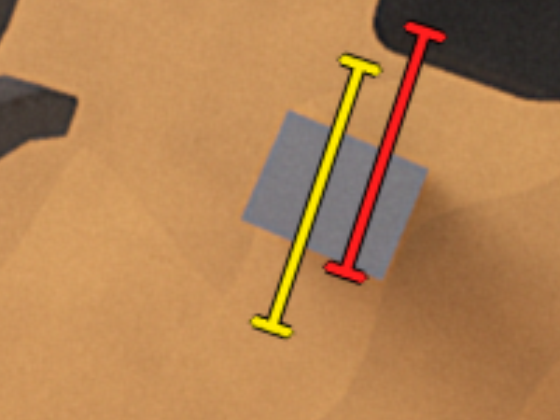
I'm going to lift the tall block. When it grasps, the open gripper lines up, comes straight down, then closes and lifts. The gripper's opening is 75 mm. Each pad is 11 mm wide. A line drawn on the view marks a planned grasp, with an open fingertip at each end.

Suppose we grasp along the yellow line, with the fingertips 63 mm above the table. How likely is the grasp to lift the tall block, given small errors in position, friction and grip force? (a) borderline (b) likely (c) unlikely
b
